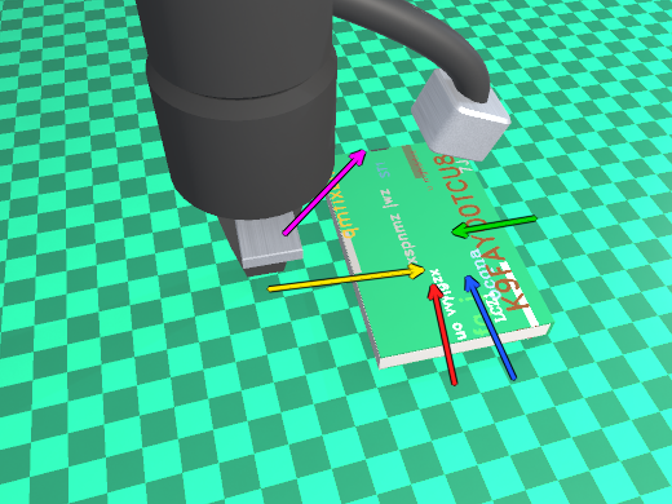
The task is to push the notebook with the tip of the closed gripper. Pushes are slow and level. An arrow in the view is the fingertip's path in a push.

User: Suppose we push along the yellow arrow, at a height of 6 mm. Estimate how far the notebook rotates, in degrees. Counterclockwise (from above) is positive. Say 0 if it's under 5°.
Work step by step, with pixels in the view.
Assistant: The push goes from (269, 289) to (421, 270).
In the view, it goes mostly right.
The center of mass is at (422, 238).
The push's line passes below the center of mass.
Pushing right, below the center of mass, turns it counterclockwise.
Answer: 17
